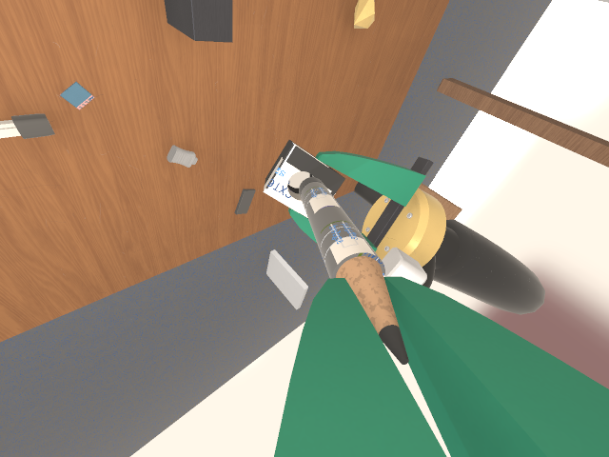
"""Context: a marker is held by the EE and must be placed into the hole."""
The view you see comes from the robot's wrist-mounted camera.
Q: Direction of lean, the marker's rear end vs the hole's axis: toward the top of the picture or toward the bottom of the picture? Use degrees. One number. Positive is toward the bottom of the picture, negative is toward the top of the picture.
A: 2
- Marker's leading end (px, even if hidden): (311, 189)
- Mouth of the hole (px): (302, 186)
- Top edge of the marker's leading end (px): (311, 178)
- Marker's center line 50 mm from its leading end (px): (325, 215)
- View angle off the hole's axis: 14 degrees
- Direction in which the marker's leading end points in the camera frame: [-0.12, -0.40, 0.91]
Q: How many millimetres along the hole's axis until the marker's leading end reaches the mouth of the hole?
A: Unclear from nearly end-on: probably 0 to 14 mm. A look from the side would settle it.
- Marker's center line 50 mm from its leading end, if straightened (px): (324, 211)
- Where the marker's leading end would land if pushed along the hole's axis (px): (309, 186)
